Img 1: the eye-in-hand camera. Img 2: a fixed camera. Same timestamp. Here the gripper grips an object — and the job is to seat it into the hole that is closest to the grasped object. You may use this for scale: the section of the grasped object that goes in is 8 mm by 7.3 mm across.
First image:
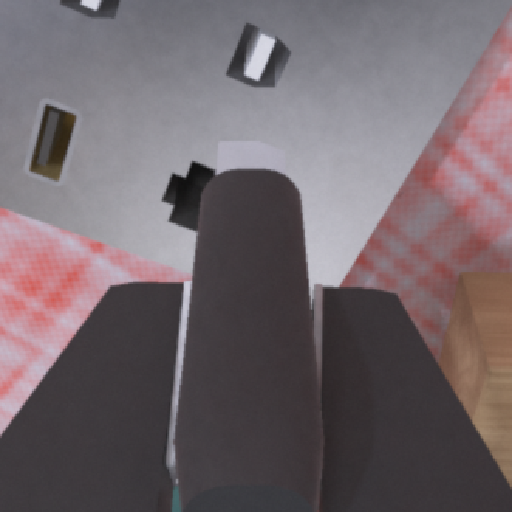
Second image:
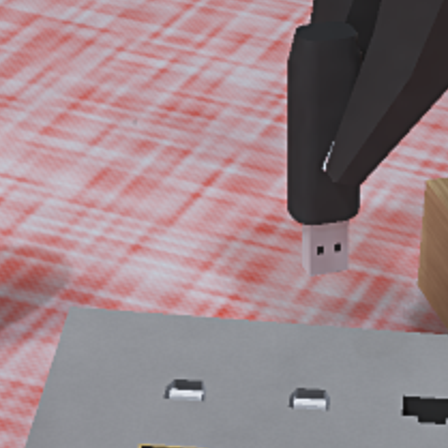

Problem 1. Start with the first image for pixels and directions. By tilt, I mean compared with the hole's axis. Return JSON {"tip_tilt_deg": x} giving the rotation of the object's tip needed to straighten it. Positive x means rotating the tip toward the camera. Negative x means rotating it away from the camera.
{"tip_tilt_deg": 2}
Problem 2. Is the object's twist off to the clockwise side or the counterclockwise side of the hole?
counterclockwise
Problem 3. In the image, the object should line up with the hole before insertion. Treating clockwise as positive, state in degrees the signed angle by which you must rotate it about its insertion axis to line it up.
+23°
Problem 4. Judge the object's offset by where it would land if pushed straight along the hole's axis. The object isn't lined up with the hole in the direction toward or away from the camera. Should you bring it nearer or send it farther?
Nearer
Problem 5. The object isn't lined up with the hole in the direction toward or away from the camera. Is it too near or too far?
Too far
